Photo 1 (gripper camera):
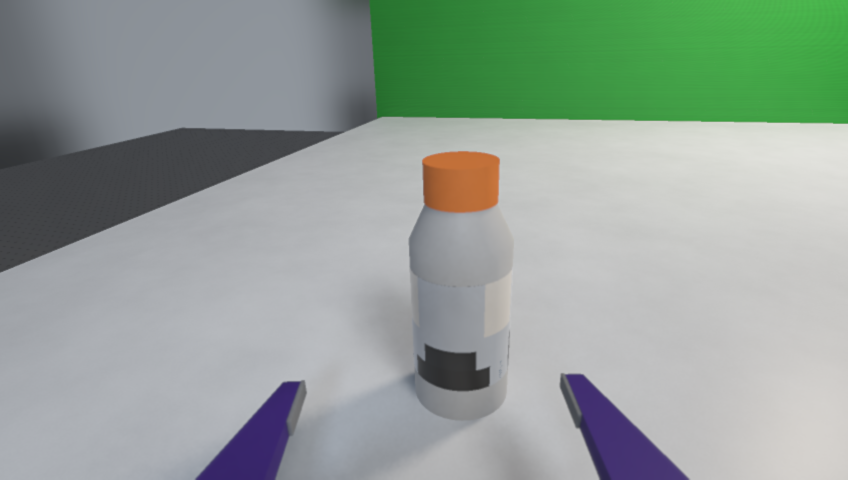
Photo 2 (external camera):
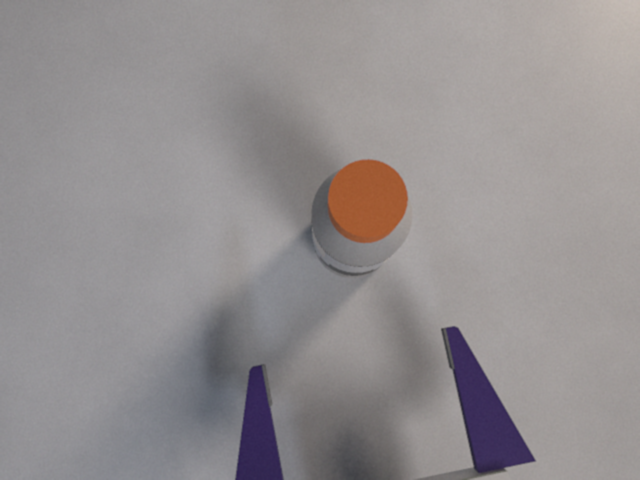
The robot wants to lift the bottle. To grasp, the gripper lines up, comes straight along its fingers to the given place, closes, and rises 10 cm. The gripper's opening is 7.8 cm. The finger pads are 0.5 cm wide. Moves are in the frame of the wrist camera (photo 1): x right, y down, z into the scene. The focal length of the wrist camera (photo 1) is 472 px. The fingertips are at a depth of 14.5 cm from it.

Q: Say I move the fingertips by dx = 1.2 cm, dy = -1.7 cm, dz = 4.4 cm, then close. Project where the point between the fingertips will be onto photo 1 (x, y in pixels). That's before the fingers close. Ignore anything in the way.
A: [459, 307]

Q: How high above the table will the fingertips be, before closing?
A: 4.4 cm

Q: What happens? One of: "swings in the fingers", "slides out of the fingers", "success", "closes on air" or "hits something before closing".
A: success

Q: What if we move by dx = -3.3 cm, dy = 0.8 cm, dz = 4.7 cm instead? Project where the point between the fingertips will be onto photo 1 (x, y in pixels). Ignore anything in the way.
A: [349, 367]

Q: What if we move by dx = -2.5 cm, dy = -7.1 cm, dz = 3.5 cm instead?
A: [364, 168]

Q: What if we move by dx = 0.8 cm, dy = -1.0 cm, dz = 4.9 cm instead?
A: [449, 322]

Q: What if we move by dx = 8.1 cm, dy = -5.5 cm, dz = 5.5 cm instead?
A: [621, 213]

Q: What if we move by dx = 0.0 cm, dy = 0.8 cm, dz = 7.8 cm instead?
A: [429, 349]

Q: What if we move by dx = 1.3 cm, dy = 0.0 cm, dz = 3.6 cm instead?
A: [466, 354]

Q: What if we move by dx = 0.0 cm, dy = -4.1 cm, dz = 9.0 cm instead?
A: [429, 245]
